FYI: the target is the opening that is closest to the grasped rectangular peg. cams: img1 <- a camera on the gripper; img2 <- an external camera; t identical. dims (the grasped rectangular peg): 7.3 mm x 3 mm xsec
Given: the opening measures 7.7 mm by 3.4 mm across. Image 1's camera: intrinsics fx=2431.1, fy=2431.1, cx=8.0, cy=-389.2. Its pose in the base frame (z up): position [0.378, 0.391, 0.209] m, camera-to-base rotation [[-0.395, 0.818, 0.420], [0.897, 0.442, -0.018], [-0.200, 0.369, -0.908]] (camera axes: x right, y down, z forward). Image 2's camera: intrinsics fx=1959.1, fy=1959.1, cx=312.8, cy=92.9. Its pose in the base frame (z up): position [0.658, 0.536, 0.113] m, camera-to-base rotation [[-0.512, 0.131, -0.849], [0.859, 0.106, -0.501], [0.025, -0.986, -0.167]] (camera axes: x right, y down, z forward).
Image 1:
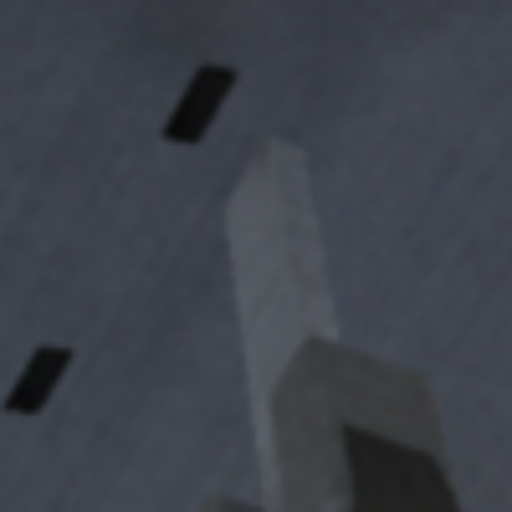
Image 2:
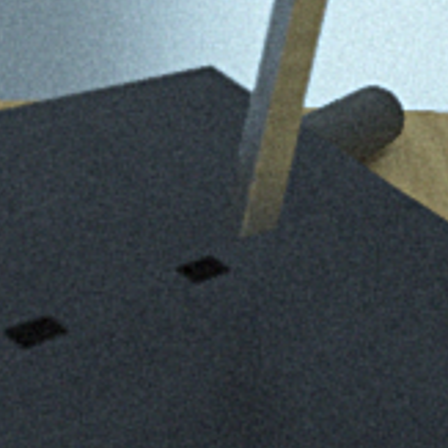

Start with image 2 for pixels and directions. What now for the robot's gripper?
Tilt the grasped rectangular peg's rear end 10 deg right and 10 deg to the near side, pivoting on its tip. Move the grasped rectangular peg 3 mm left and 1 mm to the far side. Then push it straight in.
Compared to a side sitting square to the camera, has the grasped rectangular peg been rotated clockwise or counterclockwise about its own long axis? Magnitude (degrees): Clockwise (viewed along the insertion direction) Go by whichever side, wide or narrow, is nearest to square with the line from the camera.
clockwise, 30 deg
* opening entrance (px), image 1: (199, 104)
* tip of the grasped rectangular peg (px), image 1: (263, 181)
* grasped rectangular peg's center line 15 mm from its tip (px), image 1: (285, 316)
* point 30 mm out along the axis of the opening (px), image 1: (317, 426)
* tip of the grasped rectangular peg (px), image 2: (249, 228)
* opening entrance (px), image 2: (203, 269)
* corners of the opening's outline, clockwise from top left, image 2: (172, 268), (210, 254), (233, 270), (195, 285)
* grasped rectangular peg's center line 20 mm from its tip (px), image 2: (288, 56)
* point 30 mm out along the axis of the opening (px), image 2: (302, 40)
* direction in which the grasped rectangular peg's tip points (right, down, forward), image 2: [-0.22, 0.96, 0.19]
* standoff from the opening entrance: 7 mm
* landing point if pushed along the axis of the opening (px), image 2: (224, 283)
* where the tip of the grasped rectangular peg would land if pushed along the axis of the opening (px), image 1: (236, 109)
